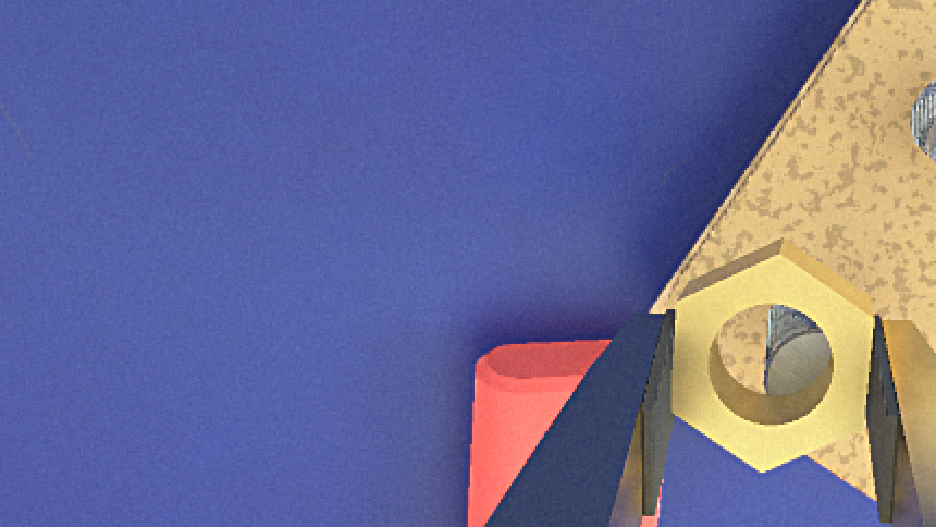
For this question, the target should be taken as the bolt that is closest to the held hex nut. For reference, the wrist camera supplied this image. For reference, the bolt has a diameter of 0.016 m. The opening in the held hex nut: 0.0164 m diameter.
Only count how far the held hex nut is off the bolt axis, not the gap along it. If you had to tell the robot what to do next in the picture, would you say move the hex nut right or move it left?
I'd say move it right.

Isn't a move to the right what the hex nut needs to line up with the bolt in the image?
Yes

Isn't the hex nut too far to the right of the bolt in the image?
No

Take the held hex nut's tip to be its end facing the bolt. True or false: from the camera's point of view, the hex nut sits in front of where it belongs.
True

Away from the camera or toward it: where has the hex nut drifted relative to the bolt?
Toward it

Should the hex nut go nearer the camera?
No
